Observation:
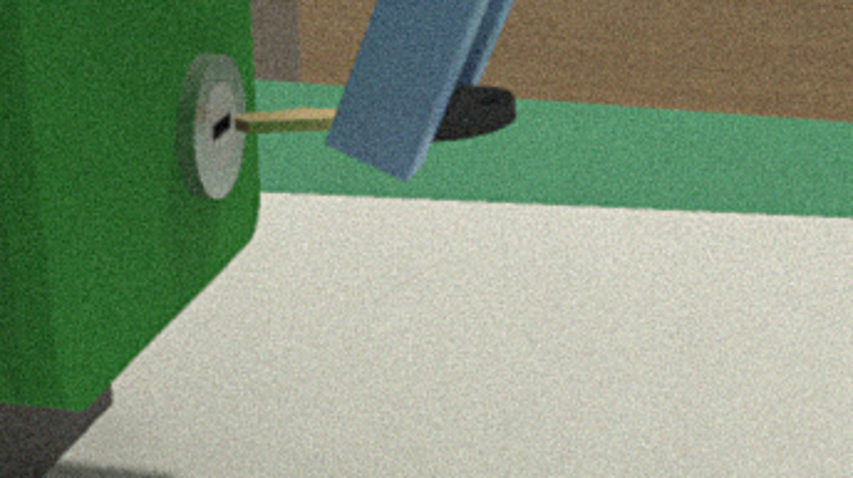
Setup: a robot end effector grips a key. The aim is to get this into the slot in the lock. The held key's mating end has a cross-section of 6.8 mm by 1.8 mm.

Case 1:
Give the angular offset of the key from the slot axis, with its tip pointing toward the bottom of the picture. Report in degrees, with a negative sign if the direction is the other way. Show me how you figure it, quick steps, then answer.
Tip at (236, 122)
30 mm back along its center line: (438, 113)
If it were straight, that would be at (440, 136)
The difference has a component of 22.6 px toward the top of the picture
At about 7.16 px/mm, that's 22.6 / 7.16 = 3.2 mm
Its tail end leans asin(3.2 / 30) = 6° that way, so its tip points toward the bottom of the picture
Final answer: 6
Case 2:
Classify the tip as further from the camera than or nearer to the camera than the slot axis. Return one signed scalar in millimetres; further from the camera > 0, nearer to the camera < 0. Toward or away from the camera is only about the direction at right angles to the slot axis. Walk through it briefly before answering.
Tip at (236, 122), slot at (221, 127)
Gap along the axis ≈ 2.4 mm
Pushed straight in, it lands at (221, 120)
Its miss has a component of 0.6 px nearer to the camera
Scale that way ≈ 2.45 px/mm
Offset = 0.6 / 2.45 = 0.2 mm
Final answer: -0.2
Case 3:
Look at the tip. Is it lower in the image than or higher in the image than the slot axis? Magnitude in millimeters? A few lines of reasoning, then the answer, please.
Tip at (236, 122), slot at (221, 127)
Gap along the axis ≈ 2.4 mm
Pushed straight in, it lands at (221, 120)
Its miss has a component of 6.0 px toward the top of the picture
Scale that way ≈ 6.98 px/mm
Offset = 6.0 / 6.98 = 0.9 mm
Final answer: Higher, 0.9 mm
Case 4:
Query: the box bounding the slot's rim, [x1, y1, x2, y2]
[211, 111, 230, 142]
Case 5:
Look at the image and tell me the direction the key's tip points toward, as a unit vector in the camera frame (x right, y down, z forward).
[-0.98, 0.01, 0.20]
